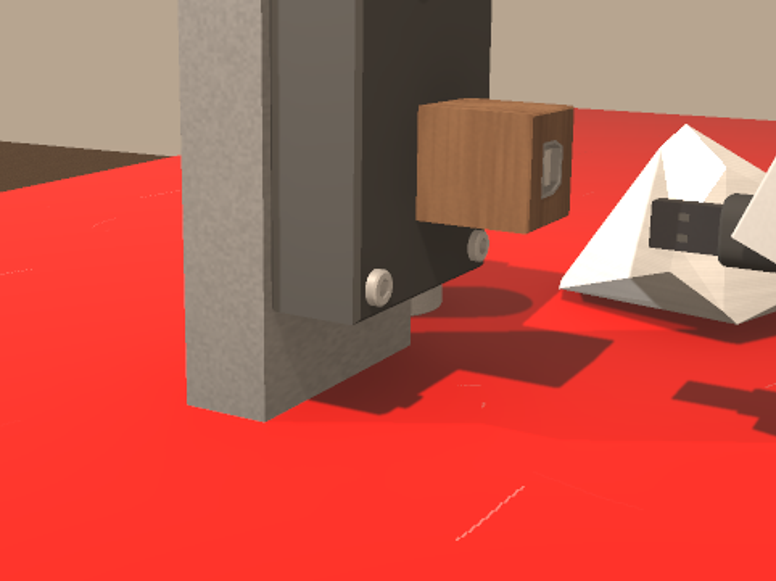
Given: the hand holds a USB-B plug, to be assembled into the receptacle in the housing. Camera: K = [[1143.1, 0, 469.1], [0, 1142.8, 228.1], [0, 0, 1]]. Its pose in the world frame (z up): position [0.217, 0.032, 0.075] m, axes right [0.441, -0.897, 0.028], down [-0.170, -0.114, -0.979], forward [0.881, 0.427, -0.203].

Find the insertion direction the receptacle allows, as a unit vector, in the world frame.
[0.00, 1.00, 0.00]
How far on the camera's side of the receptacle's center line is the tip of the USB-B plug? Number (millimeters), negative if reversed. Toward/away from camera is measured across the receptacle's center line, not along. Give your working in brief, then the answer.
Leading end at (656, 221), receptacle at (552, 168)
Gap along the axis ≈ 19.5 mm
Pushed straight in, it lands at (549, 208)
Its miss has a component of 2.0 px away from the camera
Scale that way ≈ 2.07 px/mm
Offset = 2.0 / 2.07 = 1.0 mm
=> -1.0
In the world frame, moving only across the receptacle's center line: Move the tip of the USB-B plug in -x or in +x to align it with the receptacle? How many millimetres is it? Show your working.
Move down in the image ≈ -7.2 mm, along [-0.18, 0.00, -0.98]
Move away from the camera ≈ -1.0 mm, along [0.98, 0.00, -0.18]
x: -7.2 × -0.18 + -1.0 × 0.98 = 0.3 mm
=> +x, 0.3 mm
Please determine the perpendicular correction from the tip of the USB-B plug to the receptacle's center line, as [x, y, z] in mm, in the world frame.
[0.3, 0.0, 7.3]
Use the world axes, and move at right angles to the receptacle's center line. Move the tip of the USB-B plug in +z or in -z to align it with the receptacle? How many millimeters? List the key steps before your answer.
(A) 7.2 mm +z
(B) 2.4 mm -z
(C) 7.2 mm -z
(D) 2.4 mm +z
Move down in the image ≈ -7.2 mm, along [-0.18, 0.00, -0.98]
Move away from the camera ≈ -1.0 mm, along [0.98, 0.00, -0.18]
z: -7.2 × -0.98 + -1.0 × -0.18 = 7.2 mm
=> A
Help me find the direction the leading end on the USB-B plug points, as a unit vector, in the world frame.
[0.00, 1.00, 0.00]
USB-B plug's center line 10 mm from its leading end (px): (714, 227)
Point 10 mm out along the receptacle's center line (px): (606, 173)
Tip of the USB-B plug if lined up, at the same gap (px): (659, 178)
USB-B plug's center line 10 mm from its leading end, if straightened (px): (714, 227)
